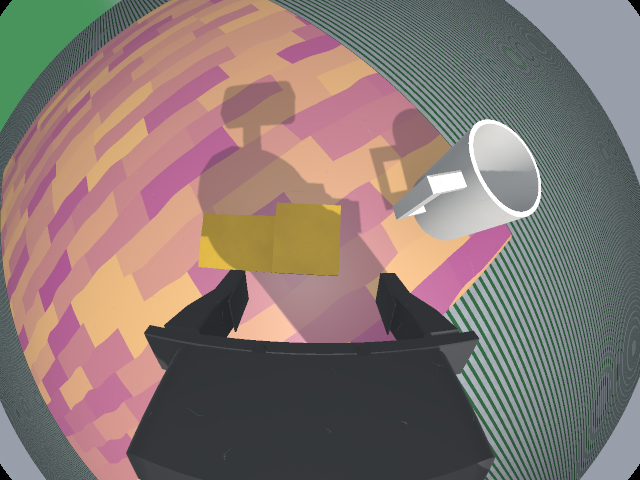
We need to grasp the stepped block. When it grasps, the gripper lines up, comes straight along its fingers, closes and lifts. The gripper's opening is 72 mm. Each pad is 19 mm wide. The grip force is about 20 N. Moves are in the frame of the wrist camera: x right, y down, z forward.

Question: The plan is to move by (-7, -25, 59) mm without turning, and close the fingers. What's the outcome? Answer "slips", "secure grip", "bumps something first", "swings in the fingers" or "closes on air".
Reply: secure grip
